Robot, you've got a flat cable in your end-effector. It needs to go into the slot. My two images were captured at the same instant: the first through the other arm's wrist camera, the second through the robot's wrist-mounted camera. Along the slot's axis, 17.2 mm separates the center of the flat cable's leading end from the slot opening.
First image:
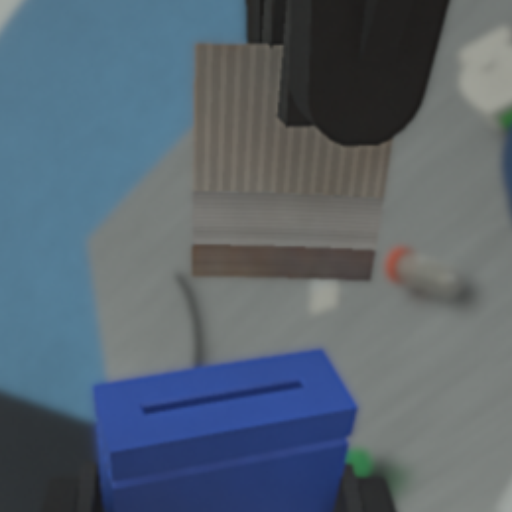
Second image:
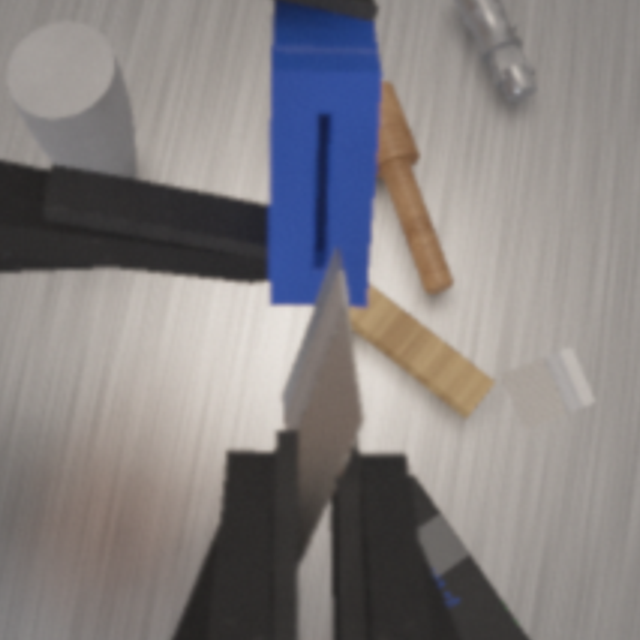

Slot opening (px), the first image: [225, 395]
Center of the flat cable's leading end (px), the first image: [282, 277]
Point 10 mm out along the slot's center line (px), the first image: [229, 329]
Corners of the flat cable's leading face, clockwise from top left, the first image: [194, 275], [367, 279], [368, 282], [194, 277]
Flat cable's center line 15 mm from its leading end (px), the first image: [293, 146]
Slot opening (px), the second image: [322, 195]
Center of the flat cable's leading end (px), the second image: [309, 324]
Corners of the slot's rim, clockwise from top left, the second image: [318, 115], [330, 115], [325, 270], [314, 270]
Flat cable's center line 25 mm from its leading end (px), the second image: [327, 501]
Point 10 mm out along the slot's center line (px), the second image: [323, 245]
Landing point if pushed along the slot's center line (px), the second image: [308, 233]
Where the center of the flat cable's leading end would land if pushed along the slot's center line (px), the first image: [267, 396]
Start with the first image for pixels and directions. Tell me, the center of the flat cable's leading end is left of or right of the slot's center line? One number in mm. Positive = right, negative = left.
5
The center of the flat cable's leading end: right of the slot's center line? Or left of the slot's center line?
Right
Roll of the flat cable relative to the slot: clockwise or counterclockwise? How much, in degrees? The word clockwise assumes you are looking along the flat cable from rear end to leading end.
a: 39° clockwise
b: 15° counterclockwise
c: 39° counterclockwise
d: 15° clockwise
d
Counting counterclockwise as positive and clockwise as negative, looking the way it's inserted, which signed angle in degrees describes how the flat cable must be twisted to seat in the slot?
15°
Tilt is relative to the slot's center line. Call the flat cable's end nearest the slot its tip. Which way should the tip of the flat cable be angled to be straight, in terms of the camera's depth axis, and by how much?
Away from the camera, 3°
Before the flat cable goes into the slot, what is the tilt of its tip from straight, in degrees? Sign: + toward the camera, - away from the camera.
+3°
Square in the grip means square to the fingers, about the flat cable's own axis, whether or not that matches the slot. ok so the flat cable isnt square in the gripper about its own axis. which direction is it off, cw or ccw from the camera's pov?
cw
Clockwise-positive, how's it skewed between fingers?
+15°
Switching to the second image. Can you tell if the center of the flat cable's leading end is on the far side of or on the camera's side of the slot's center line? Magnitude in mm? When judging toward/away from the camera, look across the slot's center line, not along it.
Far side, 5 mm
